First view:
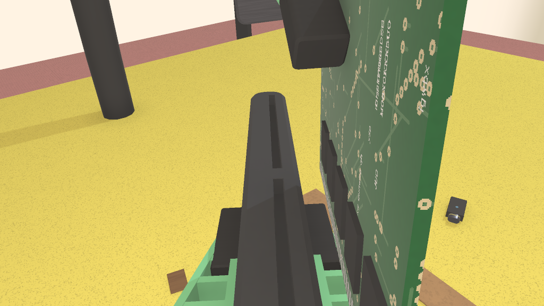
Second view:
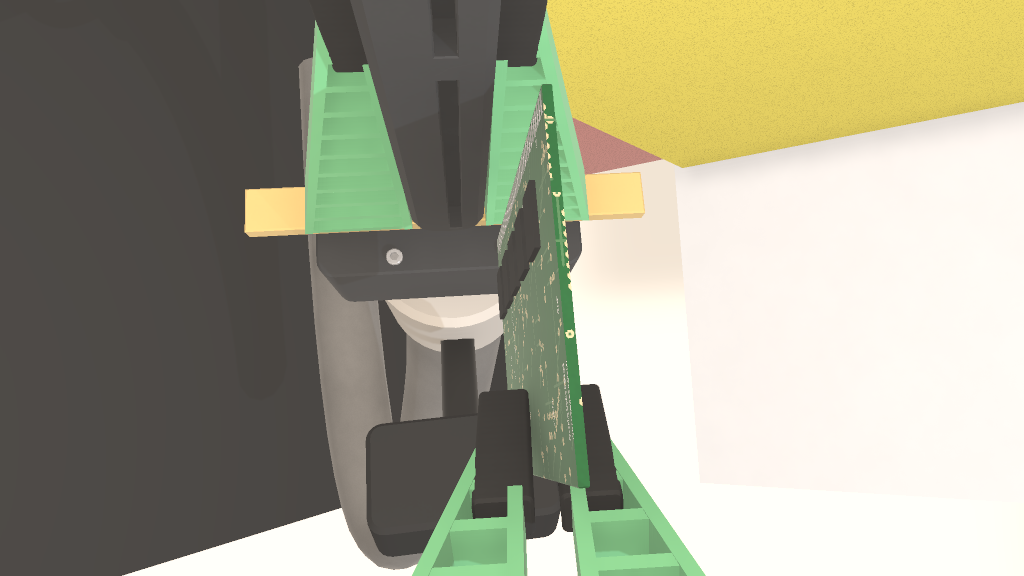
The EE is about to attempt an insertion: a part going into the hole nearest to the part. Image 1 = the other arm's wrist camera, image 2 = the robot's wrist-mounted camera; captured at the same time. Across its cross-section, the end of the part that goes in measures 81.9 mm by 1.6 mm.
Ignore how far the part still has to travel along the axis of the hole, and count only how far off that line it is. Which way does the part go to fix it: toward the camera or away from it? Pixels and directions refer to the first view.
Toward the camera, 4.2 mm.
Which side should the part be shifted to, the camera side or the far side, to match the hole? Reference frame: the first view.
The camera side, 4.2 mm.
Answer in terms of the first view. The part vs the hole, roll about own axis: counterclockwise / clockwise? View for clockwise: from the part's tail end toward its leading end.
clockwise
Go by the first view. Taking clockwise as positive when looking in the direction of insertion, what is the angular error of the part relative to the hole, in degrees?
2°
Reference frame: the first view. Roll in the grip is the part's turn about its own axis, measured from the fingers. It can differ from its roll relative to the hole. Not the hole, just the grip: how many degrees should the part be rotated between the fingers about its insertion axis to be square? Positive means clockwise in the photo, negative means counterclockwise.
-8°
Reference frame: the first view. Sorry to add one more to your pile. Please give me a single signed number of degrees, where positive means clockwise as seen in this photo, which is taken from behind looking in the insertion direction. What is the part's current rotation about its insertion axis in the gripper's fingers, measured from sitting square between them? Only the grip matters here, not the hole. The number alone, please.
8
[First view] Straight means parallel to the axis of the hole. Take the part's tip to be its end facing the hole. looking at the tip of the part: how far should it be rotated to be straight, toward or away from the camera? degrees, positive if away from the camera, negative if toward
+2°
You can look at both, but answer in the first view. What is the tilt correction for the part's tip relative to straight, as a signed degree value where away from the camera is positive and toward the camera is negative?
+2°
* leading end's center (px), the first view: (340, 249)
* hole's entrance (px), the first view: (284, 270)
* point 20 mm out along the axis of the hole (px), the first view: (282, 196)
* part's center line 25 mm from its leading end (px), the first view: (345, 149)
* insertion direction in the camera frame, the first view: [0.04, 0.90, 0.44]
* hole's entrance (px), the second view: (452, 175)
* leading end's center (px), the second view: (516, 183)
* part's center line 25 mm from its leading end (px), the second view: (526, 303)
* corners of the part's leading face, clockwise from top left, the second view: (539, 89), (550, 89), (503, 238), (497, 238)
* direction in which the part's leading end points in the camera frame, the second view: [-0.07, -0.97, 0.21]
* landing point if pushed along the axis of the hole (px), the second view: (515, 168)
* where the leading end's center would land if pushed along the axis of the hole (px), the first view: (339, 260)
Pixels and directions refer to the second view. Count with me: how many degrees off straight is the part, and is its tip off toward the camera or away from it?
2 degrees, away from the camera.
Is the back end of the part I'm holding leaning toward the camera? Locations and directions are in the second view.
Yes.
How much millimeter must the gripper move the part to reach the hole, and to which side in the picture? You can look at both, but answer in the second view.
13.0 mm to the left
